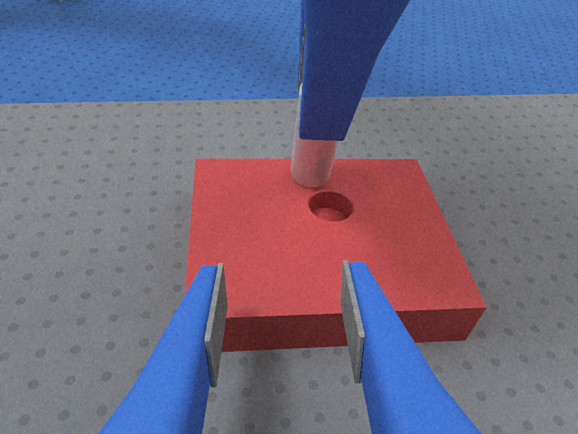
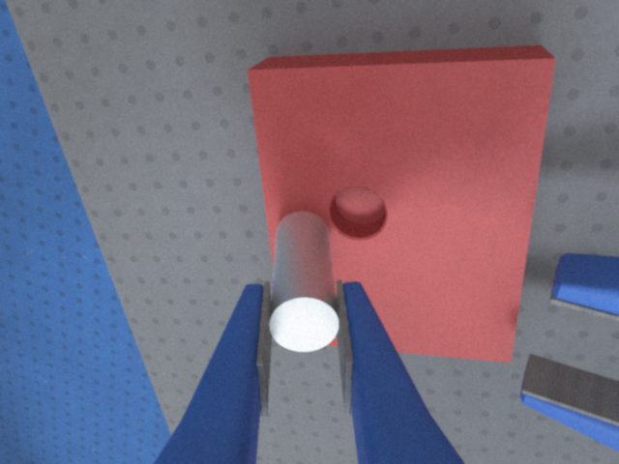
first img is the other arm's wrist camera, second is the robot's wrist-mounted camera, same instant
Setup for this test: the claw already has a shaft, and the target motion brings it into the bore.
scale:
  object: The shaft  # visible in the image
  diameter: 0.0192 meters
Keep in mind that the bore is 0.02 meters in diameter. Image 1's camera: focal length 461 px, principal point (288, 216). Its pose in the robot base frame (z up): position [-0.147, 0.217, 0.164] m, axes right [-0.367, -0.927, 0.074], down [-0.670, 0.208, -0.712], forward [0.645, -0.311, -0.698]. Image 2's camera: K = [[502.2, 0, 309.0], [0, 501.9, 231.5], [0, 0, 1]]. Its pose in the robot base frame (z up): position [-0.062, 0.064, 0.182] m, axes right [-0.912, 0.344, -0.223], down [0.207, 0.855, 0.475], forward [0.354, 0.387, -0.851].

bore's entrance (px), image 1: (331, 204)
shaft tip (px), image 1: (310, 170)
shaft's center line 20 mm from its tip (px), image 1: (315, 143)
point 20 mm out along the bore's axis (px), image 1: (337, 170)
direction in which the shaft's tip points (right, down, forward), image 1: [-0.06, 0.52, 0.85]
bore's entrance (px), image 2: (357, 214)
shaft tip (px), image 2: (302, 234)
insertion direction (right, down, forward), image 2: [0.22, -0.47, 0.85]
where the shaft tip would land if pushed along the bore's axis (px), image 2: (304, 229)
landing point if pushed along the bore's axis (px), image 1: (309, 176)
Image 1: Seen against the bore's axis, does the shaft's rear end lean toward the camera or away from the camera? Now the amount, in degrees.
toward, 14°
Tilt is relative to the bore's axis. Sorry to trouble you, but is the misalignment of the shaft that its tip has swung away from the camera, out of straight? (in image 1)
Yes
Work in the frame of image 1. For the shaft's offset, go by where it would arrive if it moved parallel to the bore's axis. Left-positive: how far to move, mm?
-11.8 mm
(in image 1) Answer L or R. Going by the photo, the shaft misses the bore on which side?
L
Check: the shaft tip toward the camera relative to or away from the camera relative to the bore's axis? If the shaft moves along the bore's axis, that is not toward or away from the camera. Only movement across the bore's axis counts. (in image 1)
away
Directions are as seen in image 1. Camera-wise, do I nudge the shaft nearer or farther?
nearer
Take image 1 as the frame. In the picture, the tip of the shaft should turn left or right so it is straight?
right
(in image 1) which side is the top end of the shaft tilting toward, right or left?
right
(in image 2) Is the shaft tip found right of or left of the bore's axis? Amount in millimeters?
left, 15.5 mm
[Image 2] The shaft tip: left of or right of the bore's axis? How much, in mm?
left, 15.5 mm
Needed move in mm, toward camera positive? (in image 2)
14.3 mm
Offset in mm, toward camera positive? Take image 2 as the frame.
-14.3 mm
